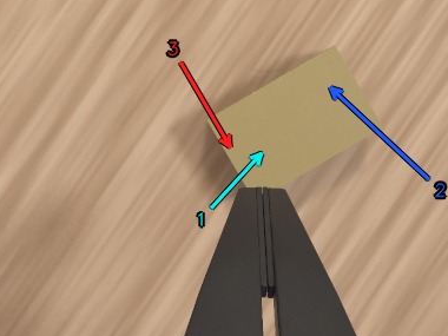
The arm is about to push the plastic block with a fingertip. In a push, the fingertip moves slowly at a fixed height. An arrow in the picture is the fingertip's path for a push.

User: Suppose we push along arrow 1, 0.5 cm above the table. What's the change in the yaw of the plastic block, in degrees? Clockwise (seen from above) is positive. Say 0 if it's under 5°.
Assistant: 0
